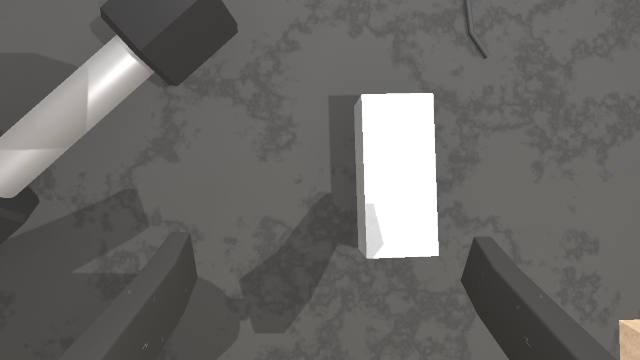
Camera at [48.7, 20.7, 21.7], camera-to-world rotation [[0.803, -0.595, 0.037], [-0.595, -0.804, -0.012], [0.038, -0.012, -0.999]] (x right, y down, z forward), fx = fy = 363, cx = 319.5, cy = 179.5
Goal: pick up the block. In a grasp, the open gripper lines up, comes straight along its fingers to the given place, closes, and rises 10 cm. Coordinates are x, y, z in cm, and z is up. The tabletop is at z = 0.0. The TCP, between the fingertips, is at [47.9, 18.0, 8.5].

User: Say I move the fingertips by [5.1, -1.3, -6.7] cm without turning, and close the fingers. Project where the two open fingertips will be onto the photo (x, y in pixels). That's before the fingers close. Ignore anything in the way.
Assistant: [321, 194] and [499, 198]

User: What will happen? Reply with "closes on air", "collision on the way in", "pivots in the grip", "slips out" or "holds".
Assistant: holds

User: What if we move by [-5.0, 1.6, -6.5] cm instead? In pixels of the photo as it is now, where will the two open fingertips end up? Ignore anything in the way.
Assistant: [137, 265] and [324, 267]

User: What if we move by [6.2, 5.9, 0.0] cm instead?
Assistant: [237, 21] and [505, 31]

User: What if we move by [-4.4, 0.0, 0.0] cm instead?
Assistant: [92, 331] and [371, 333]
